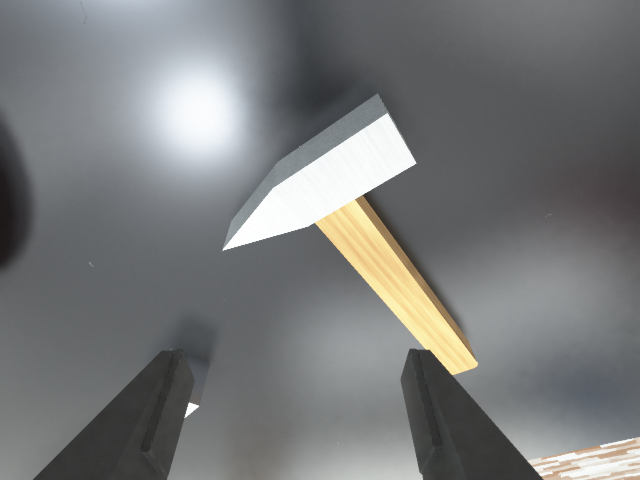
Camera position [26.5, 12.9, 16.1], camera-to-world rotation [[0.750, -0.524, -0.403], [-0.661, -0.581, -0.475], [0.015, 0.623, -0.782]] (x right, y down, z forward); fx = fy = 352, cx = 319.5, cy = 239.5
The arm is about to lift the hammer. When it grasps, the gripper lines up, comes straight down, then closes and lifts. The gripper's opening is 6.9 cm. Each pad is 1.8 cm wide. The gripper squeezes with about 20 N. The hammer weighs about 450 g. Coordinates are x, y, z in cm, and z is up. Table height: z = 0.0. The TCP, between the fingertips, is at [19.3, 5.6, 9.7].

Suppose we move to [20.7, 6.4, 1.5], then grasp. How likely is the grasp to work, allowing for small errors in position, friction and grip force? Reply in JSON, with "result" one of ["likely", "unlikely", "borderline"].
{"result": "borderline"}

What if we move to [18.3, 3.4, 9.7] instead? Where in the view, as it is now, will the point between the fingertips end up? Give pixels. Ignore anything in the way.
[320, 400]

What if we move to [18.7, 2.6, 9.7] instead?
[342, 404]
